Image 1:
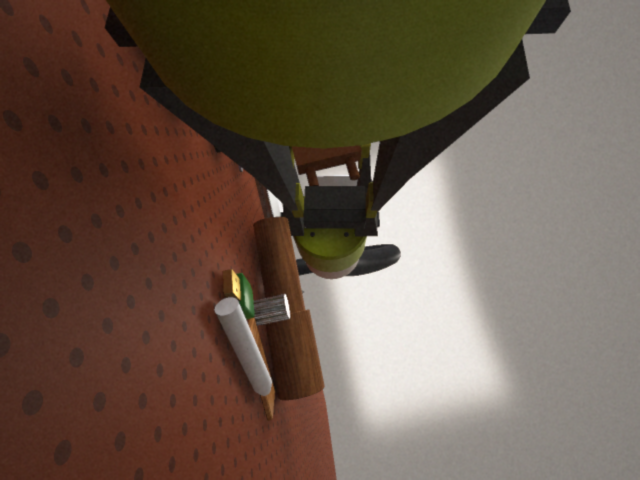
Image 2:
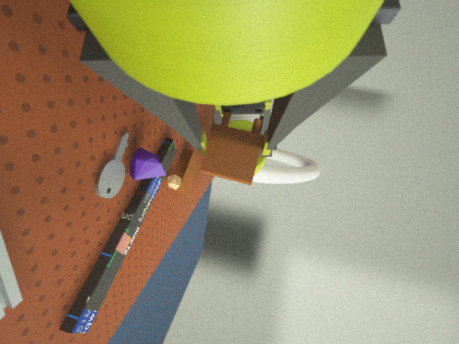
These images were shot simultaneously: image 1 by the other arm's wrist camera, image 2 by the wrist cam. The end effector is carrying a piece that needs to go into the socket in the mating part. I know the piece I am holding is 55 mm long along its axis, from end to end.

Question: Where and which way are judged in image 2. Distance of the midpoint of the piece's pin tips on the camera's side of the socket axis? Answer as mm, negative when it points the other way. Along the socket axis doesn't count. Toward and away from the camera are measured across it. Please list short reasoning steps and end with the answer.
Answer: Tip at (242, 116), socket at (242, 111)
Gap along the axis ≈ 4.8 mm
Pushed straight in, it lands at (242, 111)
Its miss has a component of 0.1 px away from the camera
Scale that way ≈ 0.62 px/mm
Offset = 0.1 / 0.62 = 0.2 mm
Answer: -0.2
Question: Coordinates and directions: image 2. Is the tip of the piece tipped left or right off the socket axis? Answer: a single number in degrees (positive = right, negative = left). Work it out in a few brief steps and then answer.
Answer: Tip at (242, 116)
50 mm back along its center line: (227, 172)
If it were straight, that would be at (243, 173)
The difference has a component of 15.8 px left
At about 1.25 px/mm, that's 15.8 / 1.25 = 12.6 mm
Its back end leans asin(12.6 / 50) = 15° that way, so its tip points right
Answer: 15
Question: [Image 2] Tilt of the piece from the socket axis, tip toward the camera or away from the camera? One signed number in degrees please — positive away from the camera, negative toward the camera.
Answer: -4
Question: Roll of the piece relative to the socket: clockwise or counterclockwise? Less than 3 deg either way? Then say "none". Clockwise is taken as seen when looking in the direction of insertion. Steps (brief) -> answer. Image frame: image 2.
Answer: Across its tip, its midline runs from (224, 112) to (261, 120)
Matched to the socket, that would run from (224, 112) to (261, 120)
So it's rolled about 0°
Answer: none
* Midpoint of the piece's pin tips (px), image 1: (334, 183)
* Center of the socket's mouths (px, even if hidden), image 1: (334, 190)
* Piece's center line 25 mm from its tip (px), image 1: (325, 149)
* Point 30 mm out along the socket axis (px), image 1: (335, 149)
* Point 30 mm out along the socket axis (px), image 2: (243, 143)
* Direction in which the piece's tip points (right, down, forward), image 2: [0.26, -0.95, 0.19]
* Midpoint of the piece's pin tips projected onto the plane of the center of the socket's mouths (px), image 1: (334, 189)
